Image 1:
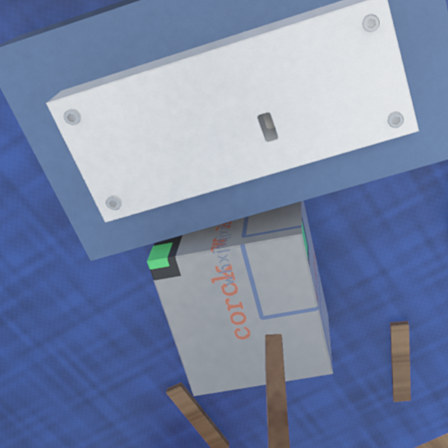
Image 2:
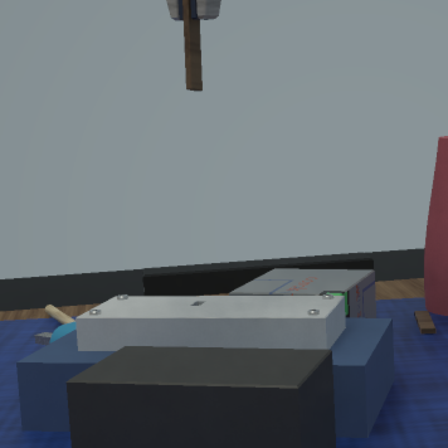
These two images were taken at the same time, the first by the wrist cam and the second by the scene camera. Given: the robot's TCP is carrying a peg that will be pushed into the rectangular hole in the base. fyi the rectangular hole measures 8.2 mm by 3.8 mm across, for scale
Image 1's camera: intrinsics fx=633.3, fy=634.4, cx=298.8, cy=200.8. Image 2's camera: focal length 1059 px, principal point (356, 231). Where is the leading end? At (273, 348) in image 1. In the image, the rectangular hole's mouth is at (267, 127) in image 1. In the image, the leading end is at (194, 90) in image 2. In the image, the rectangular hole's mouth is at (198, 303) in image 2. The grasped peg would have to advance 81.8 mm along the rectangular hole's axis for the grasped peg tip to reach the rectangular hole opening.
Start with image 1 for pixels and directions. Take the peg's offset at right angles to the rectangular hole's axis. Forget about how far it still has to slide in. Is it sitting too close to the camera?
No
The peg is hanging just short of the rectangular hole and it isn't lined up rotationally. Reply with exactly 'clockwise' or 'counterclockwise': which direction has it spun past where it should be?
clockwise
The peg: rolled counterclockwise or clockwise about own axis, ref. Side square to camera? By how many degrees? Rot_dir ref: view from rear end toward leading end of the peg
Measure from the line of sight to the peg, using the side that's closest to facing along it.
clockwise, 2 degrees
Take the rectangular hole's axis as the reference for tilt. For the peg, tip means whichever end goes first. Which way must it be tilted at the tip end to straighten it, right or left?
right
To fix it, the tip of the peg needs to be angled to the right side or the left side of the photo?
It needs to be angled to the right side.
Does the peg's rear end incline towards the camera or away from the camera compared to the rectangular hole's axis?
away
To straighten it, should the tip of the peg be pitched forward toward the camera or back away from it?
The tip should be pitched back away from the camera.
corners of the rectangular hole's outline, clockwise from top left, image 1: (256, 115), (269, 111), (279, 139), (266, 143)
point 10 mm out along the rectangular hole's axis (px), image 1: (266, 139)
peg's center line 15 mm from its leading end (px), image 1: (277, 423)
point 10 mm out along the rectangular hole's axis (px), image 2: (196, 277)
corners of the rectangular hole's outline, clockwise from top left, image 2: (190, 305), (196, 300), (206, 300), (199, 305)
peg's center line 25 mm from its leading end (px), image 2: (191, 25)
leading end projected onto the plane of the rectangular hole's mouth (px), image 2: (206, 296)
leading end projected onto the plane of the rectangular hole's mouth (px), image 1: (281, 164)
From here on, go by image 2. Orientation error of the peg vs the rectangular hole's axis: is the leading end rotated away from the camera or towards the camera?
towards
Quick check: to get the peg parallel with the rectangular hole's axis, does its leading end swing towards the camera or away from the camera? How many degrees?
away, 8 degrees
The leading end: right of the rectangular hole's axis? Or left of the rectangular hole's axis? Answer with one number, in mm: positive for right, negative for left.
+3.5
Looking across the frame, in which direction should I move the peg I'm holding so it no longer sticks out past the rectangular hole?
To the left.
